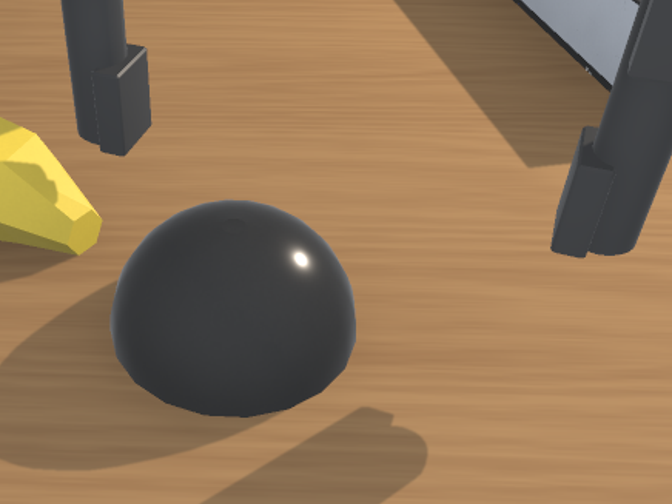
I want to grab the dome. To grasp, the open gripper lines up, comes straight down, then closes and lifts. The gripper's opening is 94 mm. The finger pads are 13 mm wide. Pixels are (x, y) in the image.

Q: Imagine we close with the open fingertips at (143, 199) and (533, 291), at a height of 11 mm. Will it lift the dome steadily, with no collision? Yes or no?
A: No
